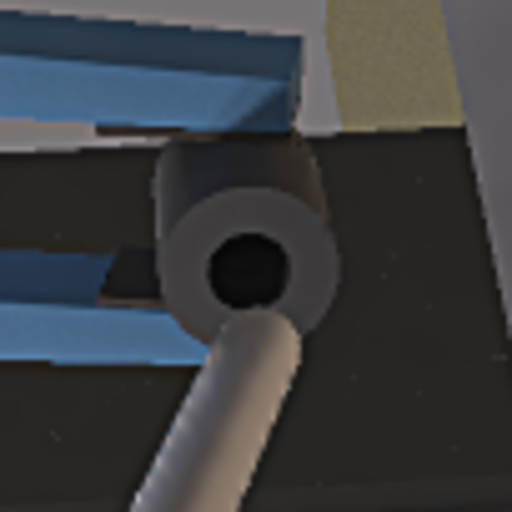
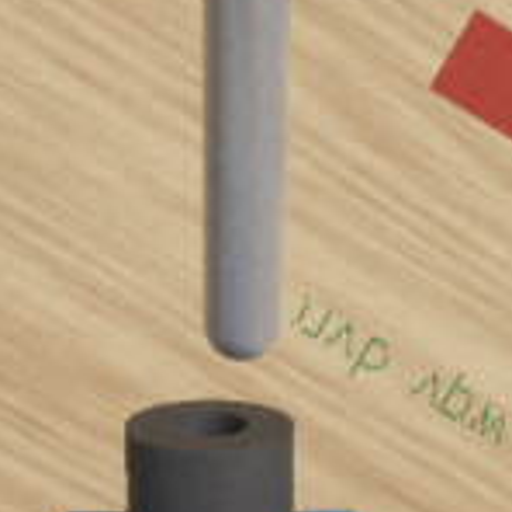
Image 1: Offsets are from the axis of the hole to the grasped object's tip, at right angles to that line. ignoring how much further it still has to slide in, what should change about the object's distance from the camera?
make it closer
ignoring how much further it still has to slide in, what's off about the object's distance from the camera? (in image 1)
it's too far
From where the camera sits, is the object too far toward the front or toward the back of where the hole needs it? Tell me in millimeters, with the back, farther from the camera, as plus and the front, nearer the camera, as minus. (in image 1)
+3 mm
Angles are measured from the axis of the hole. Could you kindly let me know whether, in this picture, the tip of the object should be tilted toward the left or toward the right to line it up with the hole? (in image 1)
The tip should be tilted toward the left.
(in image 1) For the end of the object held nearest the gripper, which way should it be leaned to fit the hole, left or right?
right
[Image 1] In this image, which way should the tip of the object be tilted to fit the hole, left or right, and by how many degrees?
Left, 15 degrees
